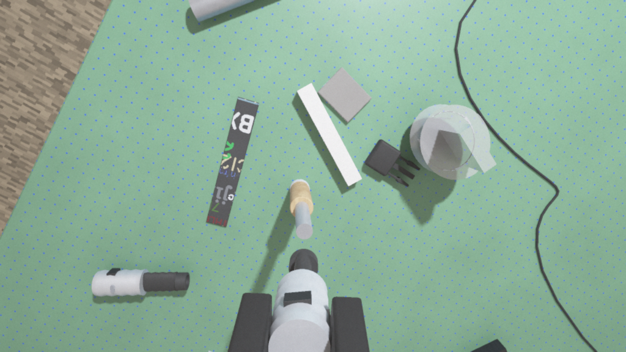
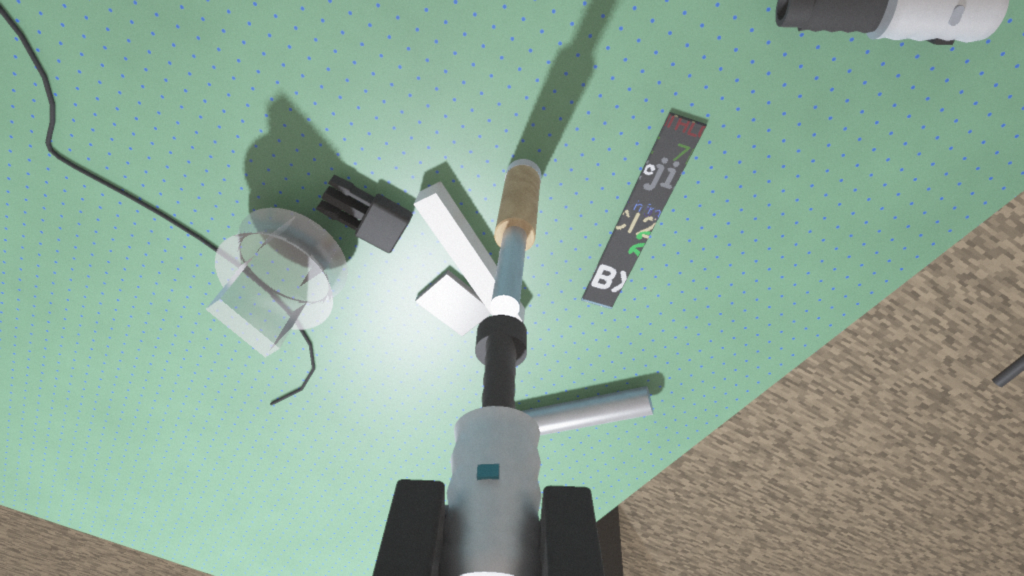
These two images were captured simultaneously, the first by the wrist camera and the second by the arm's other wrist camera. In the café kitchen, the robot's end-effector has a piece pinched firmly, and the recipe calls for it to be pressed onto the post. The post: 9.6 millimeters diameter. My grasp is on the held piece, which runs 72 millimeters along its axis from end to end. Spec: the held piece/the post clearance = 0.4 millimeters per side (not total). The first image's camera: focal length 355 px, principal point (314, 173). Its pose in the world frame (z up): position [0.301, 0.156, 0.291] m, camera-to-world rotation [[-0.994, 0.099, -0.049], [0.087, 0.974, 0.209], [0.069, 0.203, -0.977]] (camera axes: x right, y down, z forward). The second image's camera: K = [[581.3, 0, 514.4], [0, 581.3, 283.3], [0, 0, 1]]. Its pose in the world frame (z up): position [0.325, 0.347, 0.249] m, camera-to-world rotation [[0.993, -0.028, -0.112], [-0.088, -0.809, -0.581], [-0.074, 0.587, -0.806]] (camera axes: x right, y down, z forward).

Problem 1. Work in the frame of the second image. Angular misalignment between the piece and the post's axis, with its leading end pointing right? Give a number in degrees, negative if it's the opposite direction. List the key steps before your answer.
Leading end at (502, 331)
50 mm back along its center line: (494, 490)
If it were straight, that would be at (481, 479)
The difference has a component of 14.7 px right
At about 4.5 px/mm, that's 14.7 / 4.5 = 3.3 mm
Its tail end leans asin(3.3 / 50) = 4° that way, so its leading end points left
=> -4
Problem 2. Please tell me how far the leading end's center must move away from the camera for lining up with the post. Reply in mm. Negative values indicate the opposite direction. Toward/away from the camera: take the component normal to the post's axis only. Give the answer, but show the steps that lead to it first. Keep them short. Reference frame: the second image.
The second image: leading end at (502, 331), post at (504, 307)
The first image: leading end at (303, 262), post at (304, 231)
Let g be the gap along the axis, d the offset away from the second image's camera, and s the offset to the right in the second image
s ≈ 0.3 mm
In the second image it looks 7.1 mm out along the axis: 0.63 g + 0.78 d = 7.1
In the first image it looks 15.4 mm out along the axis: 0.36 g - 0.91 d - 0.2 s = 15.4
Solving: g = 21.7 mm, d = -8.4 mm
=> 8.4
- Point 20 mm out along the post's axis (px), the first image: (305, 245)
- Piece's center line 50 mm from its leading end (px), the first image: (301, 312)
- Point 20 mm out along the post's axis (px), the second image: (498, 348)
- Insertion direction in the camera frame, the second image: [0.07, -0.59, 0.81]
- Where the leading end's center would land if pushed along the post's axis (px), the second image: (508, 287)
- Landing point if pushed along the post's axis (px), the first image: (302, 245)
